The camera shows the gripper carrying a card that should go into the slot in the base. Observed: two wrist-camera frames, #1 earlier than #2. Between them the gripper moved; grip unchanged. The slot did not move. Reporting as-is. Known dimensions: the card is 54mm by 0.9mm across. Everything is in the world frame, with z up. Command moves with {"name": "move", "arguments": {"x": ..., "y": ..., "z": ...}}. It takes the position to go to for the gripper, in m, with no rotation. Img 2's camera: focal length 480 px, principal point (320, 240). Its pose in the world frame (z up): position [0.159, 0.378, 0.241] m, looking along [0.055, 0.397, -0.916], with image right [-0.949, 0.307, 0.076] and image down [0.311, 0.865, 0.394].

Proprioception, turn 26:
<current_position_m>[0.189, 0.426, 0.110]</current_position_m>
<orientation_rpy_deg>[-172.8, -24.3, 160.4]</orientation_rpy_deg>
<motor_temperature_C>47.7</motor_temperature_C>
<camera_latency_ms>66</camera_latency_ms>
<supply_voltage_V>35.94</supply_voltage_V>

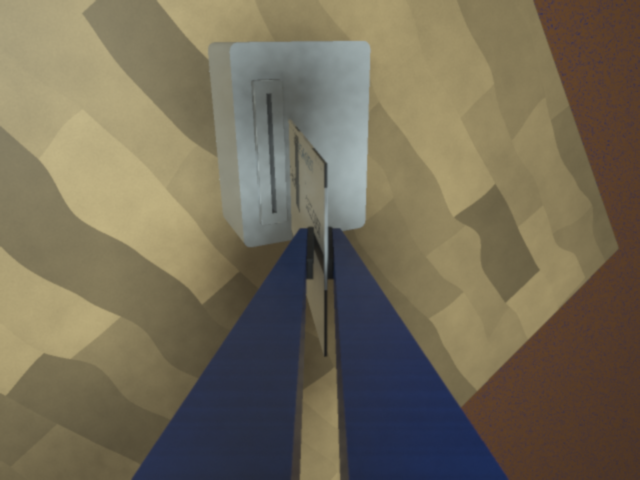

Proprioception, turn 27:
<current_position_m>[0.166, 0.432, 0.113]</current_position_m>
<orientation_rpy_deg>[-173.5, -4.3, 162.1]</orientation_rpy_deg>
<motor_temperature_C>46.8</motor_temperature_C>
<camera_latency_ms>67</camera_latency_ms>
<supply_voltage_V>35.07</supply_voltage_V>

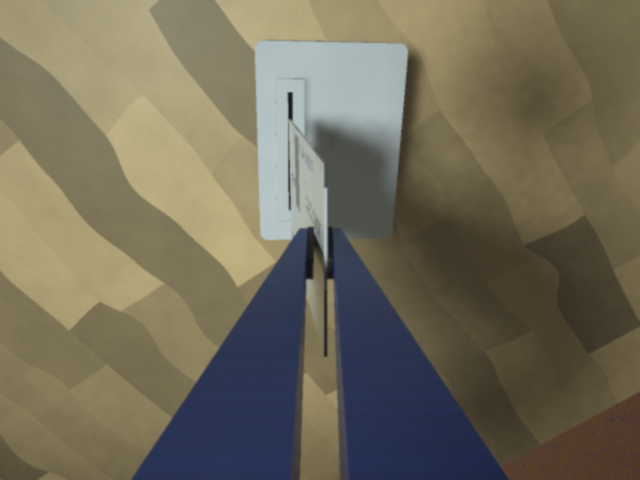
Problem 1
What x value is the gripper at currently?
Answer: 0.166

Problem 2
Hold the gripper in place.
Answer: {"name": "move", "arguments": {"x": 0.166, "y": 0.432, "z": 0.113}}

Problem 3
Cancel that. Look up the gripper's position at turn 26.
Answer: [0.189, 0.426, 0.110]

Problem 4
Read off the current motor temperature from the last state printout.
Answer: 46.8 C
